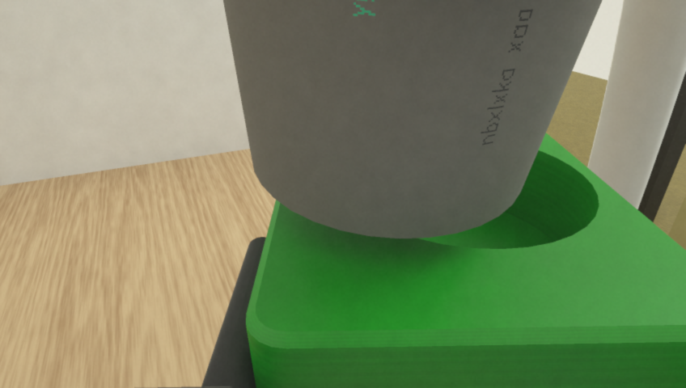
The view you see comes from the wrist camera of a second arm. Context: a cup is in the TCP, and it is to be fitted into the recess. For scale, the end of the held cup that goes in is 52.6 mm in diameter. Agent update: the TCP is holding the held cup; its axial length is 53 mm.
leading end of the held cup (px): (385, 150)
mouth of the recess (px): (460, 177)
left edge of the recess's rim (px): (341, 168)
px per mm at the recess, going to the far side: 1.9
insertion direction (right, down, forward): [0.01, 0.88, 0.48]
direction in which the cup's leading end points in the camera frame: [-0.03, 0.81, 0.59]
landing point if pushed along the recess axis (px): (384, 193)

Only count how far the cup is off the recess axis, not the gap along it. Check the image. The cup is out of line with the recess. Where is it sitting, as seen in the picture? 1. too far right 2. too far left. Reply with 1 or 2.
2

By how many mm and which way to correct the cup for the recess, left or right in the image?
16 mm right

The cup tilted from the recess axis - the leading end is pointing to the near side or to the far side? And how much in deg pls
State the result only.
far side, 7°

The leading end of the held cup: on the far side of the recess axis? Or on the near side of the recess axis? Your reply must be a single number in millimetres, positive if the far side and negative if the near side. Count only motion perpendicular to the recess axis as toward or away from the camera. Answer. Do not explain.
-11

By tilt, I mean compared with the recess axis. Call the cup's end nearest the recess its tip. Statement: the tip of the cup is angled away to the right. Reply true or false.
false

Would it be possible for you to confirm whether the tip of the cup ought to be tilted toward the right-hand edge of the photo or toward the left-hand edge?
It ought to be tilted toward the right-hand edge.
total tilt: 8°
